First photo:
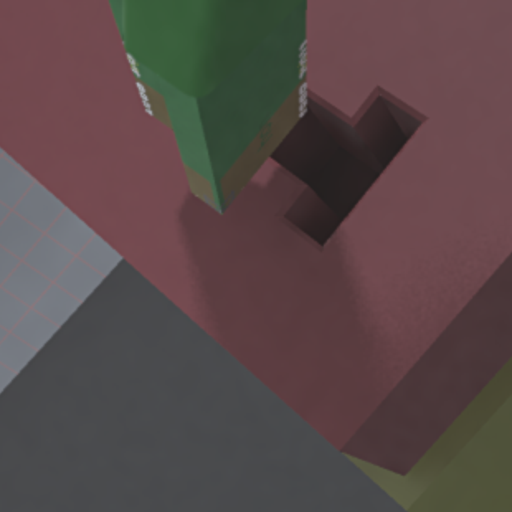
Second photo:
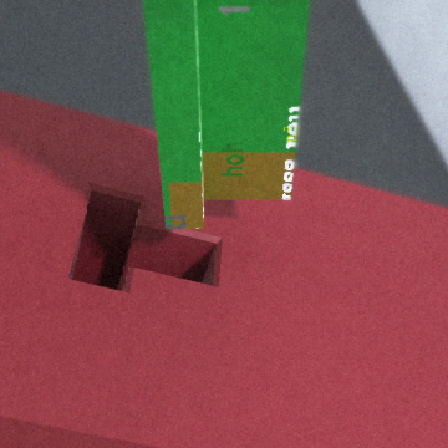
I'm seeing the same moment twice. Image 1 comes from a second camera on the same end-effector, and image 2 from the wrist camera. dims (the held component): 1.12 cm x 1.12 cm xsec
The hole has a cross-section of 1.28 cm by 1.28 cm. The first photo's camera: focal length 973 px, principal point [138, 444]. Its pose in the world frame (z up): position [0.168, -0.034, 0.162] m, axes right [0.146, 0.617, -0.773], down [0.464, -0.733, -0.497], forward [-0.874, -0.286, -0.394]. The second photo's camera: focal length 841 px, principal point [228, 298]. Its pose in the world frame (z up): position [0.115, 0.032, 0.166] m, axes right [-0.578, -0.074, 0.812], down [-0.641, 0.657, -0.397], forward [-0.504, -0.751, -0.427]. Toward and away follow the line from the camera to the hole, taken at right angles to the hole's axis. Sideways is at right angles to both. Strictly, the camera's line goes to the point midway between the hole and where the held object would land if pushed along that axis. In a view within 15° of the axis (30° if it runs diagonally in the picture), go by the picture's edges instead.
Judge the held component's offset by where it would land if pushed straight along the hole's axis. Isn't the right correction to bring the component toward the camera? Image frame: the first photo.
Yes
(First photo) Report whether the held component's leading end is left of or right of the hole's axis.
left
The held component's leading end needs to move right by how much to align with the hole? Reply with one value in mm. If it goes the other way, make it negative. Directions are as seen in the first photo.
5.1
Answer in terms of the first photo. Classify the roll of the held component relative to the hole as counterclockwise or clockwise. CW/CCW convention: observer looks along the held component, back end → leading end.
counterclockwise
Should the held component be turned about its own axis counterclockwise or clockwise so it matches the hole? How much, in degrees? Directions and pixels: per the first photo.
clockwise, 4°
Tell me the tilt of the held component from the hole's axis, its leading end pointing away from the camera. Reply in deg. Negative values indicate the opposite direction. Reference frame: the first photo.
13
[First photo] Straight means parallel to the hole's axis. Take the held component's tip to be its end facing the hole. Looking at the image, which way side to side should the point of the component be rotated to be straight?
Right
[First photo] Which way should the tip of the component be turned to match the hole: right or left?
Right
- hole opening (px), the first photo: [316, 145]
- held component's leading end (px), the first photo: [212, 126]
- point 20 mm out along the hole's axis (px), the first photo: [220, 33]
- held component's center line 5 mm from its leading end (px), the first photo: [207, 99]
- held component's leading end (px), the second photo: [228, 181]
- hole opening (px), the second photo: [149, 244]
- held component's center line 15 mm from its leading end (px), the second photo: [228, 53]
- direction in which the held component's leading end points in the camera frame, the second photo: [0.00, 0.55, 0.84]
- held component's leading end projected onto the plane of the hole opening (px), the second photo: [211, 229]
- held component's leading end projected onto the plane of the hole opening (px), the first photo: [241, 153]
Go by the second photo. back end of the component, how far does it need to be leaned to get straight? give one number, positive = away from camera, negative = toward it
+15°
